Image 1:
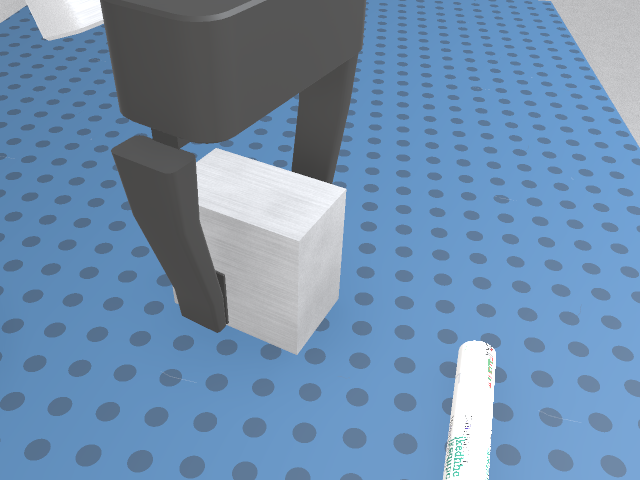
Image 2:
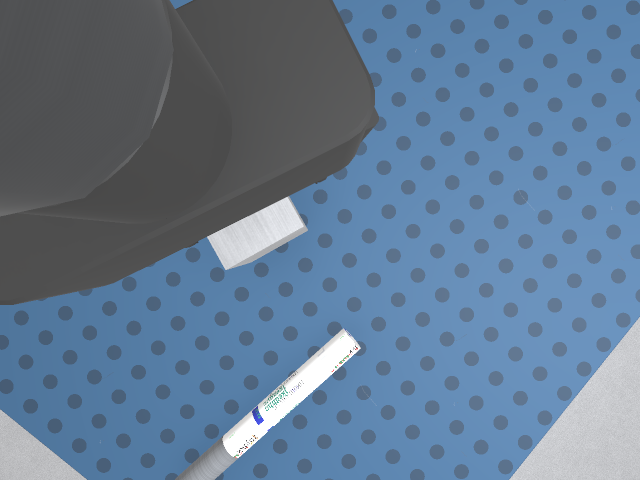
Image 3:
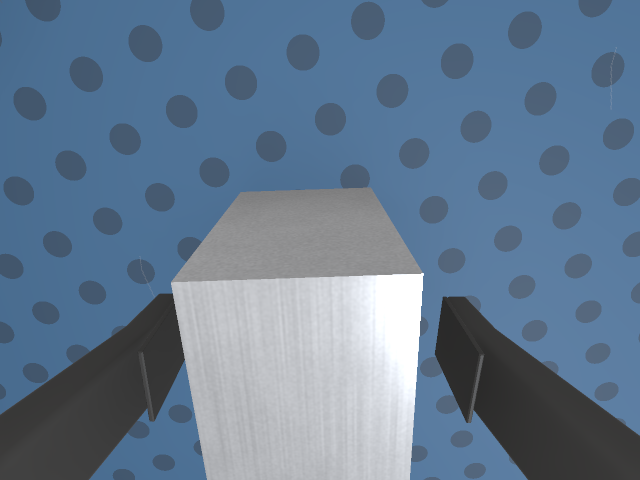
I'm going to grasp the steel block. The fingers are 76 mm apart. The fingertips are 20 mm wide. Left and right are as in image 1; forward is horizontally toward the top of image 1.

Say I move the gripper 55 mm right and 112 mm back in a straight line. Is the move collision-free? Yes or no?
No
